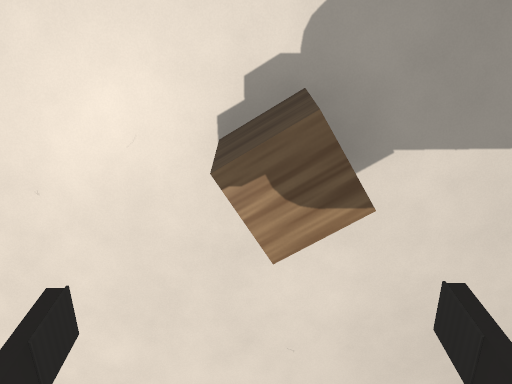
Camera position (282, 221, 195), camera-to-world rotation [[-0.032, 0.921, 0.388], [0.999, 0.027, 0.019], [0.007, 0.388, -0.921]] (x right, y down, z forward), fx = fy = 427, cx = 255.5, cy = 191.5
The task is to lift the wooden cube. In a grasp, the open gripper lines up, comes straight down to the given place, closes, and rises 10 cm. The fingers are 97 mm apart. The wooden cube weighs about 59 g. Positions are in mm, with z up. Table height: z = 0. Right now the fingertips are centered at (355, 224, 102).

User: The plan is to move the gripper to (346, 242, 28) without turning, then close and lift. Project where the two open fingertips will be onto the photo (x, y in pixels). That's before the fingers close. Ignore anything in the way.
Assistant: (182, 180) and (414, 177)

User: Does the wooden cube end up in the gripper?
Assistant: Yes
